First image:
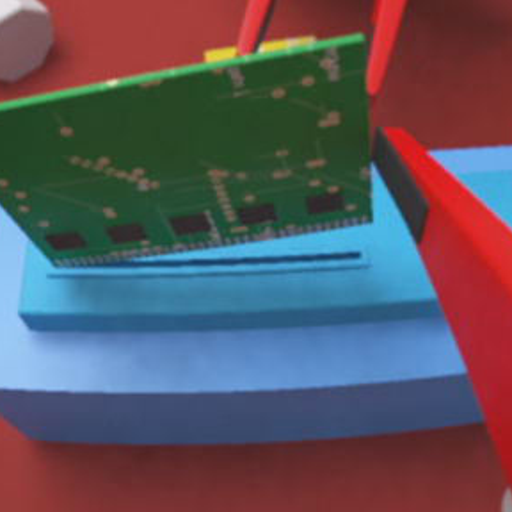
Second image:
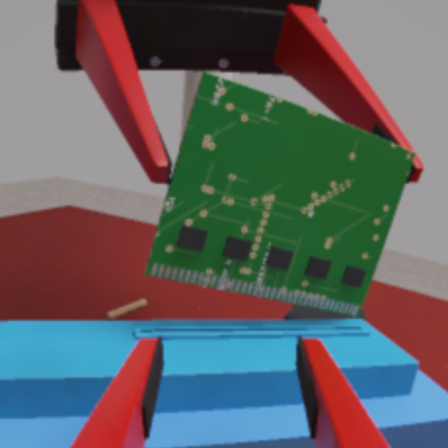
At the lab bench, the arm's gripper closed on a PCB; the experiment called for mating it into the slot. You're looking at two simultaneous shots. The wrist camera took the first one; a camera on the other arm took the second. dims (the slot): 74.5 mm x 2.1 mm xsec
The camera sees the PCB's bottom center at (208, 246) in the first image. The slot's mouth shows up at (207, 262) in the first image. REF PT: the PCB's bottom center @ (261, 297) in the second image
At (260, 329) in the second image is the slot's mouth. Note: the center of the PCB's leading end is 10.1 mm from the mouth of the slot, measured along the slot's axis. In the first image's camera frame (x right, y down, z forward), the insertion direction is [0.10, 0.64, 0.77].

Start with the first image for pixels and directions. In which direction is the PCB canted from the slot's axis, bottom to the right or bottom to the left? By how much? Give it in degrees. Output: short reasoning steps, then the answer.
Bottom at (208, 246)
50 mm back along its center line: (143, 108)
If it were straight, that would be at (196, 101)
The difference has a component of 54.2 px to the left
At about 6.04 px/mm, that's 54.2 / 6.04 = 9.0 mm
Its upper end leans asin(9.0 / 50) = 10° that way, so its bottom points to the right
So: 10° right

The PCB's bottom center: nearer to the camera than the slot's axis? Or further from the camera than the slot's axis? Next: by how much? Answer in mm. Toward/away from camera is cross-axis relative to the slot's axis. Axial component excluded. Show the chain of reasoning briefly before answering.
The first image: bottom at (208, 246), slot at (207, 262)
The second image: bottom at (261, 297), slot at (260, 329)
Let g be the gap along the axis, d the offset away from the first image's camera, and s the offset to the right in the first image
s ≈ 0.6 mm
In the first image it looks 3.5 mm out along the axis: 0.45 g + 0.89 d = 3.5
In the second image it looks 9.7 mm out along the axis: 0.93 g - 0.32 d - 0.17 s = 9.7
Solving: g = 10.1 mm, d = -1.2 mm
So: 1.2 mm nearer

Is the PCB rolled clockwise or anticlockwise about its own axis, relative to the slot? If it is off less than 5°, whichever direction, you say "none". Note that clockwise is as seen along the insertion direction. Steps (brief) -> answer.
Across its bottom, its midline runs from (61, 265) to (365, 221)
Matched to the slot, that would run from (62, 261) to (366, 225)
So it's rolled about 1° anticlockwise
So: none

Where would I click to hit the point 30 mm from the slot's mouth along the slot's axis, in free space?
(201, 194)

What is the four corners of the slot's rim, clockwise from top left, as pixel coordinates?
(58, 261), (356, 251), (358, 259), (58, 268)

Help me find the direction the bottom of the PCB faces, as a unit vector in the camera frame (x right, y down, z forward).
[0.27, 0.61, 0.74]

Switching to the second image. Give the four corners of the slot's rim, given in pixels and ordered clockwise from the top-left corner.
(143, 329), (357, 326), (360, 329), (144, 332)

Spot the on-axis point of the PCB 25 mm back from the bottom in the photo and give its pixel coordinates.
(287, 218)

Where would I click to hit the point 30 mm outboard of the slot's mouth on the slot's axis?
(274, 234)

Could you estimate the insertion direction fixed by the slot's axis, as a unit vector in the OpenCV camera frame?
[-0.13, 0.92, 0.37]

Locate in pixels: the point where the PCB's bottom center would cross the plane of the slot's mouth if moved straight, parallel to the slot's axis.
(256, 327)

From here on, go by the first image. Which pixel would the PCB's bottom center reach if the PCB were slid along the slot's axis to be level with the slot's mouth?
(209, 266)
